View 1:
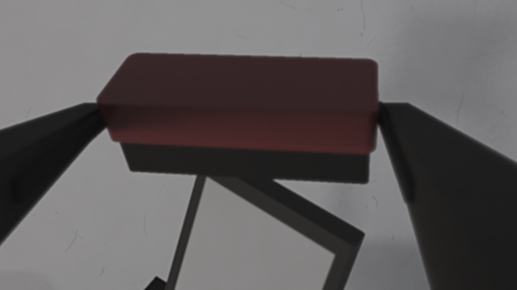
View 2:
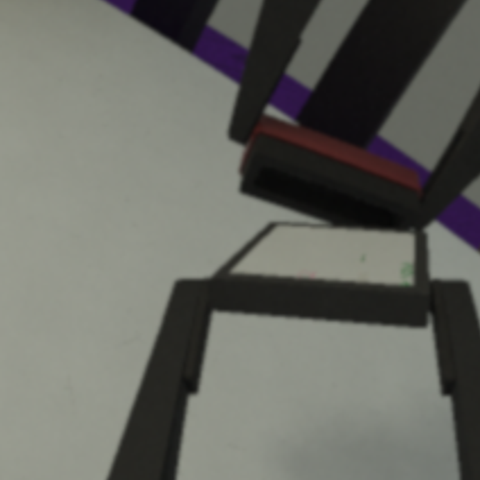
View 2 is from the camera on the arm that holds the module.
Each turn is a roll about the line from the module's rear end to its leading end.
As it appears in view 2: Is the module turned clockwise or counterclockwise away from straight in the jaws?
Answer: clockwise

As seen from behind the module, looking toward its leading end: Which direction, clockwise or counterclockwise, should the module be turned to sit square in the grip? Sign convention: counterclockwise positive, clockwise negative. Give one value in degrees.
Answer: 2
